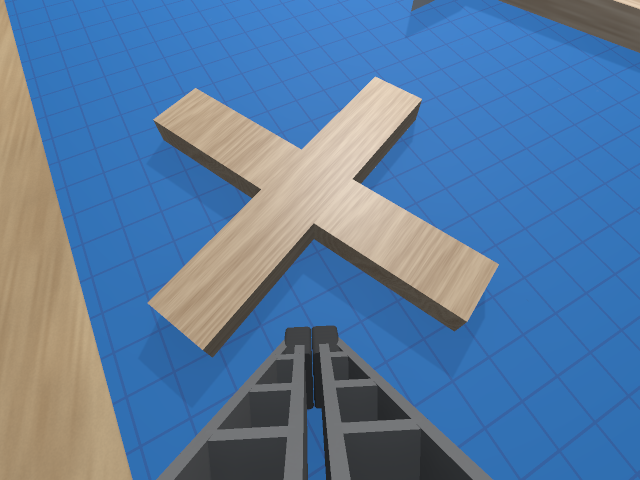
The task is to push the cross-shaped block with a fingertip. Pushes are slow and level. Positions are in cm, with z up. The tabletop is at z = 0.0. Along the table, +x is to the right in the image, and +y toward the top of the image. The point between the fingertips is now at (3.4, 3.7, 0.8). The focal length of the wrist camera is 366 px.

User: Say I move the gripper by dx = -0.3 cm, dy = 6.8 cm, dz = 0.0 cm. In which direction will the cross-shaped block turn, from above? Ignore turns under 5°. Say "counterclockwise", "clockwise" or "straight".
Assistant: straight
